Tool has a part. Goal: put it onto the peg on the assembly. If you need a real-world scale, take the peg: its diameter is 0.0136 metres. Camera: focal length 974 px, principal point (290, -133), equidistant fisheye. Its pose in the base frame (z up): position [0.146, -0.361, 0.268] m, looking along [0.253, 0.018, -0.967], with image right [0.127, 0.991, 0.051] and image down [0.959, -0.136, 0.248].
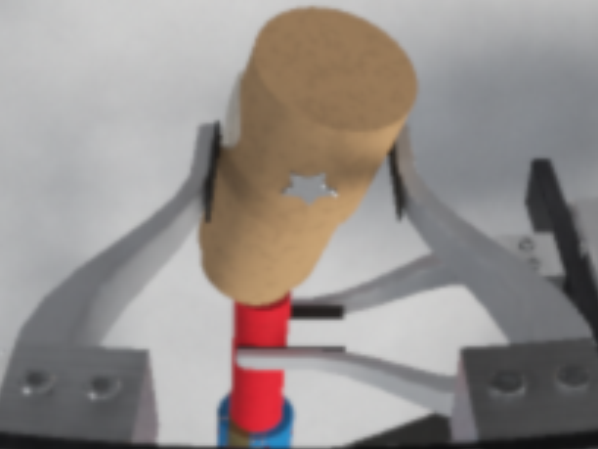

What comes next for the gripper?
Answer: Tilt the part's rear end 12.4° left and 14.0° away from the camera, pivoting on its leading end. Move the part 3.4 mm right and 15.0 mm away from the camera. Then slide it straight on.
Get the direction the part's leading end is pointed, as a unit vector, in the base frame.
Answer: [0.87, -0.36, -0.33]
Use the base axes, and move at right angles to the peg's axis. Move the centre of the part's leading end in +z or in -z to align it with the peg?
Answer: -z
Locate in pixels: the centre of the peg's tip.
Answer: (262, 291)
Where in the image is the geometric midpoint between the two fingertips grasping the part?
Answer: (303, 130)
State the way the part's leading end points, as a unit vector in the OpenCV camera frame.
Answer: [-0.27, 0.80, 0.54]
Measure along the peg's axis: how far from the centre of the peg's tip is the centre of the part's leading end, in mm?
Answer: 23.0 mm
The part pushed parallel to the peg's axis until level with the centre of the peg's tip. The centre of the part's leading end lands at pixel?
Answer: (245, 335)
